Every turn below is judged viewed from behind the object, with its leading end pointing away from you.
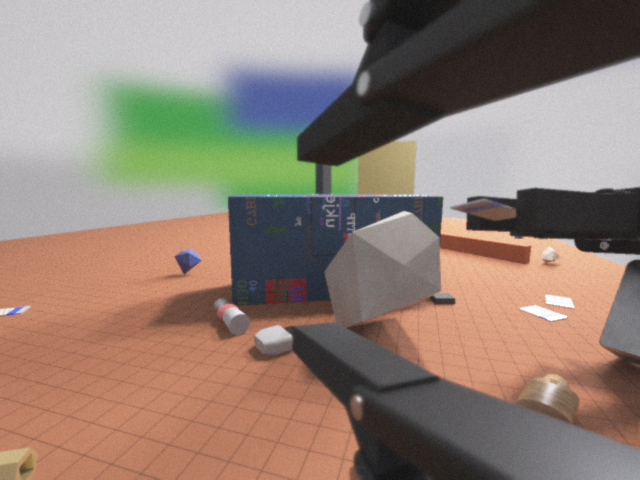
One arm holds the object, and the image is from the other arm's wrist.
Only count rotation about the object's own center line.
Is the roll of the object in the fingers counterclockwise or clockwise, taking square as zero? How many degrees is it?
Clockwise, 5°
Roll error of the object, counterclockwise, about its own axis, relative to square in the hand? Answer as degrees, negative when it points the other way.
-5
